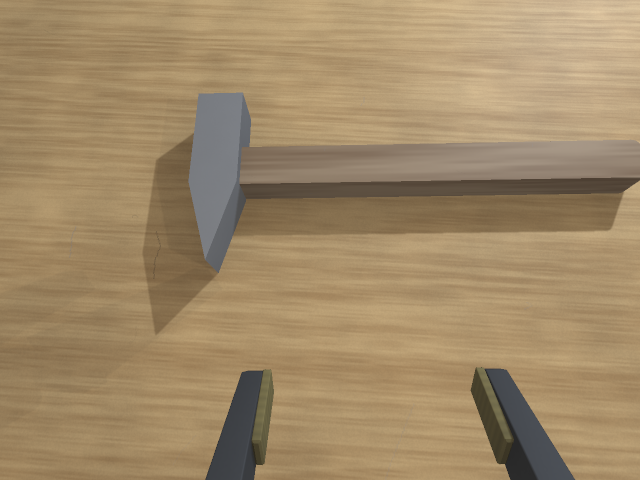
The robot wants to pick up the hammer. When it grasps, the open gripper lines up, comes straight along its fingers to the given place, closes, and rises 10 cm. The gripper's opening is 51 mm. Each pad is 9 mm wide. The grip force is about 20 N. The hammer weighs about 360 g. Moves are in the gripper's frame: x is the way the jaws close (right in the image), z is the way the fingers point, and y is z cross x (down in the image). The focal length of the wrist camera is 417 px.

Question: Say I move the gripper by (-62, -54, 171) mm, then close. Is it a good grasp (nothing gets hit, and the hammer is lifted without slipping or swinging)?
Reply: No

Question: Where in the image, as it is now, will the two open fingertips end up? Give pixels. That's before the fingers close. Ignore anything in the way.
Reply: (187, 66) and (279, 63)

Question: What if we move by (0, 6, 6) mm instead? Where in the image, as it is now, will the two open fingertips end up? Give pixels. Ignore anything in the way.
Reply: (277, 378) and (462, 376)

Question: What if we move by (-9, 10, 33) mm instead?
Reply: (258, 324) and (409, 322)
